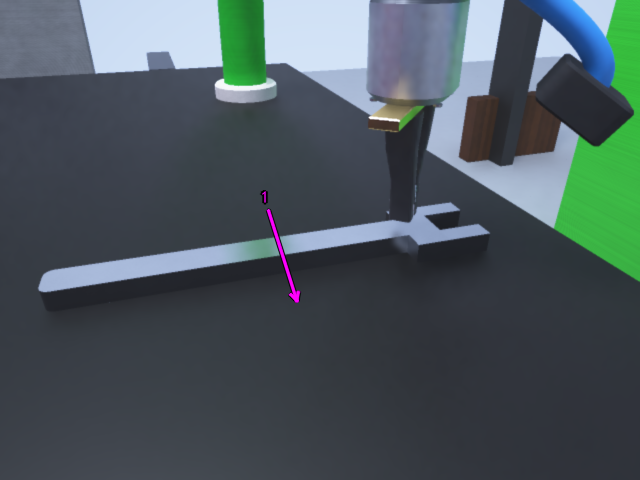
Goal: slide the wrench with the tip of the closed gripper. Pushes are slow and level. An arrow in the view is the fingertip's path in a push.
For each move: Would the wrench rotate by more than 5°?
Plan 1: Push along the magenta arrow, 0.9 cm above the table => Yes.
